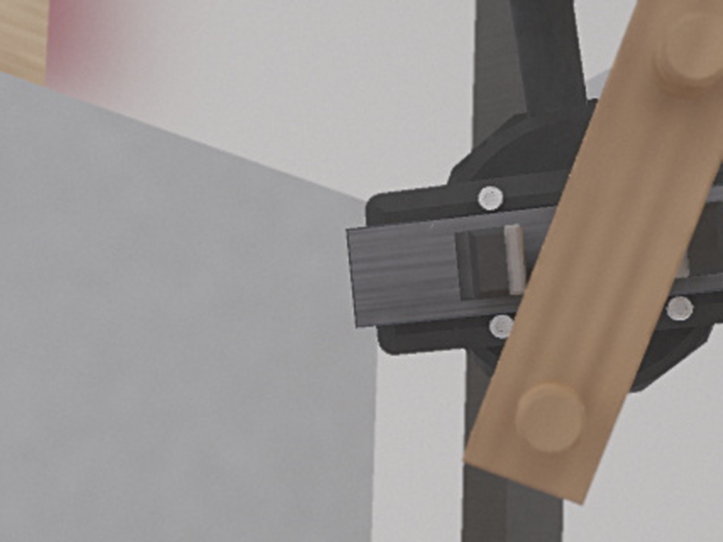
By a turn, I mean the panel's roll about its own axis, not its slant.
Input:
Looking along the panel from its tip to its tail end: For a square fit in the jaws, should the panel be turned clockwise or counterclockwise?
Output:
Counterclockwise

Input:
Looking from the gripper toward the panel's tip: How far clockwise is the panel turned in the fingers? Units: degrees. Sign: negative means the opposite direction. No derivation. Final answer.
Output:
-26

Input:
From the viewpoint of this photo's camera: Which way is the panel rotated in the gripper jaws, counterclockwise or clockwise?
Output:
Clockwise

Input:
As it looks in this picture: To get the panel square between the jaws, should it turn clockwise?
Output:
No
